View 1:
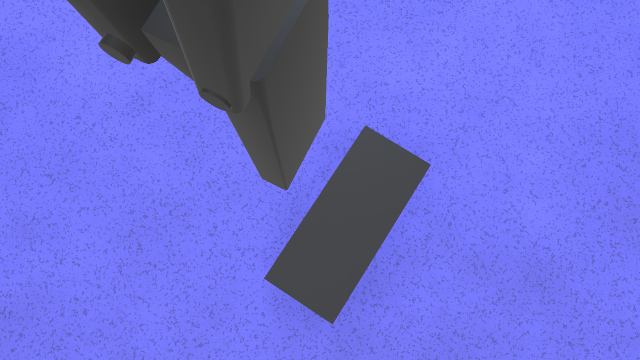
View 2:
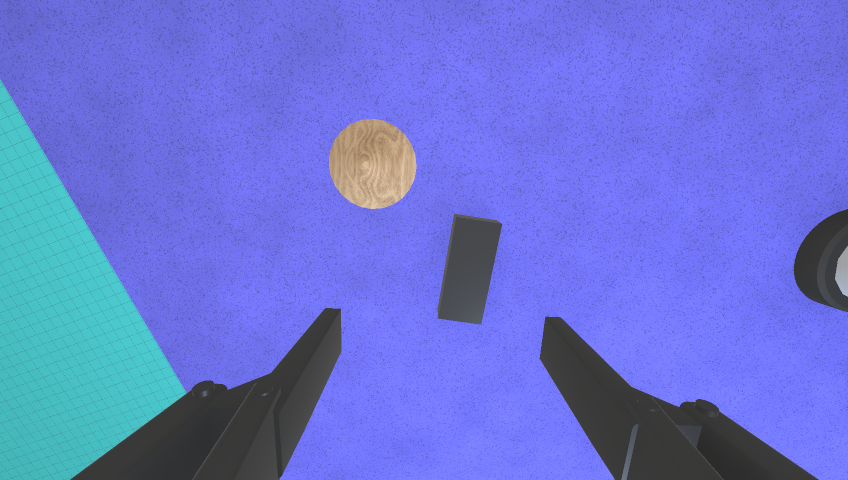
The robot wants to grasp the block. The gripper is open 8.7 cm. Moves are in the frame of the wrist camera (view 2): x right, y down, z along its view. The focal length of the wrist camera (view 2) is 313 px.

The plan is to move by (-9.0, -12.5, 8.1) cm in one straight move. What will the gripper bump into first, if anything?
Nothing

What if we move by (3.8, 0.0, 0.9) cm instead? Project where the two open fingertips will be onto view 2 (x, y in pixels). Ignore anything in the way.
(428, 324) and (616, 331)

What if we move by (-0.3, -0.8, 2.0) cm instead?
(346, 303) and (521, 310)

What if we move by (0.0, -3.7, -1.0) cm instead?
(334, 244) and (552, 252)

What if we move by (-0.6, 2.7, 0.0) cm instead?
(327, 392) and (528, 400)
